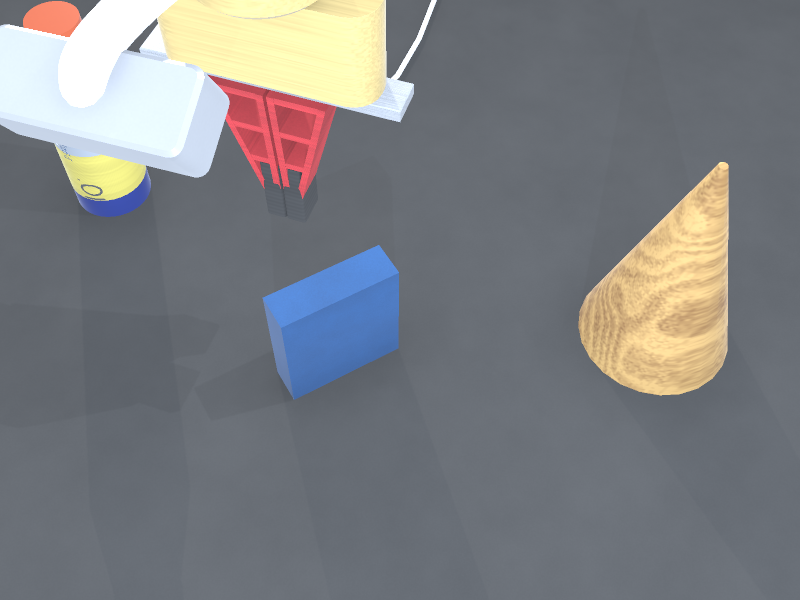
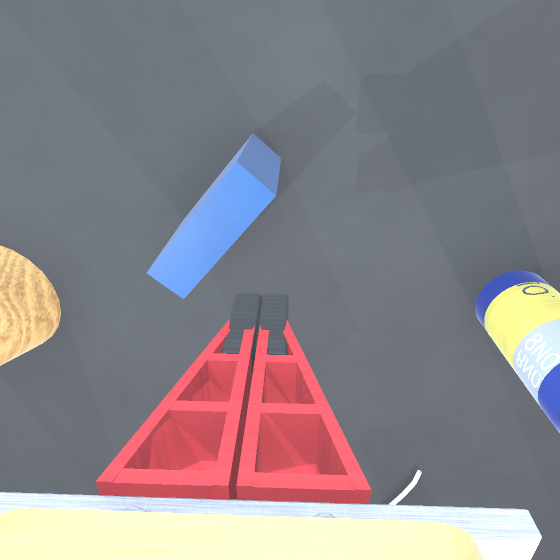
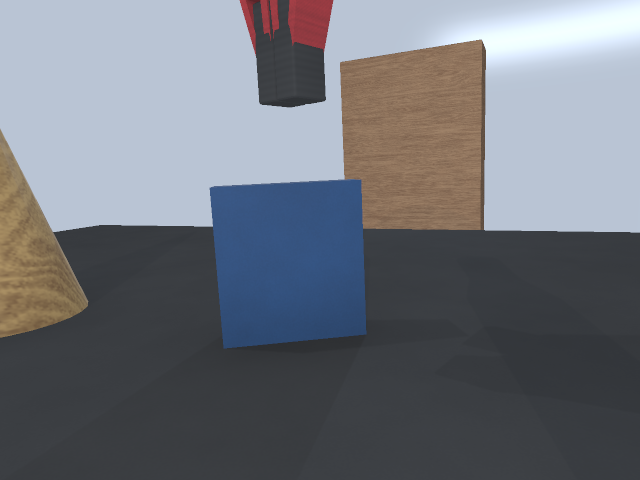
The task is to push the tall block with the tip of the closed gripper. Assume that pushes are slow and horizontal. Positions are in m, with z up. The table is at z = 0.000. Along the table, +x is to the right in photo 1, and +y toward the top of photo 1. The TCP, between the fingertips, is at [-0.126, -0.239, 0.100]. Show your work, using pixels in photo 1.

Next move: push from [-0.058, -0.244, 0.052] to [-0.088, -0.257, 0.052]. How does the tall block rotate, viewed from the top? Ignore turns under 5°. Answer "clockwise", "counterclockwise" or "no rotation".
Center of mass: [335, 324]
Path: [434, 274] to [374, 295]
Looking along the push, its line passes 0.002 m left of the center of mass.
That leaves almost no lever to turn it.
Answer: no rotation
